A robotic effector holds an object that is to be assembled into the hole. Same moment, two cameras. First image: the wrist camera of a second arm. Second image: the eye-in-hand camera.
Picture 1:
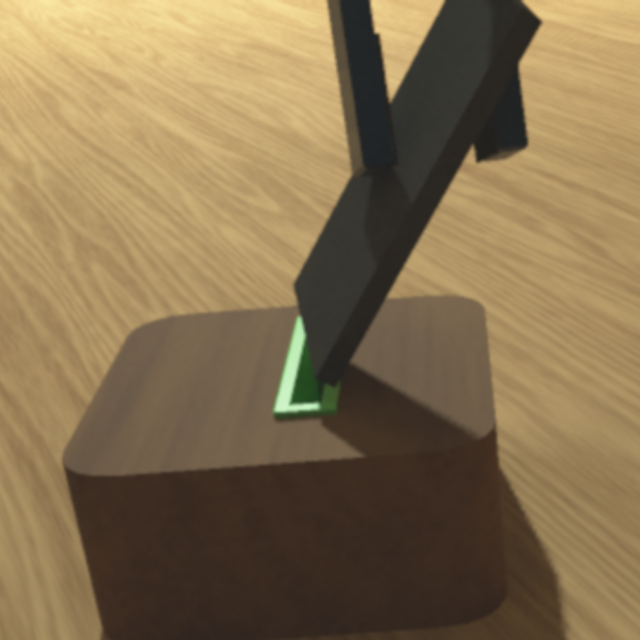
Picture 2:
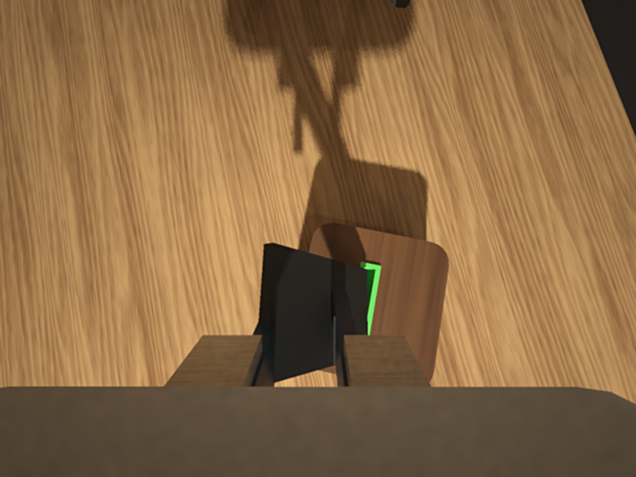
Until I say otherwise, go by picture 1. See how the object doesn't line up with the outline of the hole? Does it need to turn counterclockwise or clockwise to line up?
clockwise
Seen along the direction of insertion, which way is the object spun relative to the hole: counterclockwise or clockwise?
It's spun counterclockwise.
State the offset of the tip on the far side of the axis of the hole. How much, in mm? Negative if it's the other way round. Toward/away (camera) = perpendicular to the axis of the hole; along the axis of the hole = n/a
0
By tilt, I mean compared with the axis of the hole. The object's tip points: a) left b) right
a
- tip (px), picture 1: (312, 333)
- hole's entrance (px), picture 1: (314, 358)
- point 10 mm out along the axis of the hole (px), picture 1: (308, 310)
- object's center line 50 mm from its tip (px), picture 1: (436, 108)
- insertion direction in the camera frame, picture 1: [0.07, 0.88, 0.47]
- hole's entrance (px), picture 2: (363, 309)
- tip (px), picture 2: (364, 310)
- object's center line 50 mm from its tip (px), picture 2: (308, 310)
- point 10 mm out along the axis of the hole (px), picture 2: (366, 311)
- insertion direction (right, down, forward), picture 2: [0.00, 0.13, 0.99]
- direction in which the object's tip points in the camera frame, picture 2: [0.55, 0.20, 0.81]
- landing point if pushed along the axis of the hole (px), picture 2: (362, 309)
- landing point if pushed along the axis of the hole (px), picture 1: (315, 357)
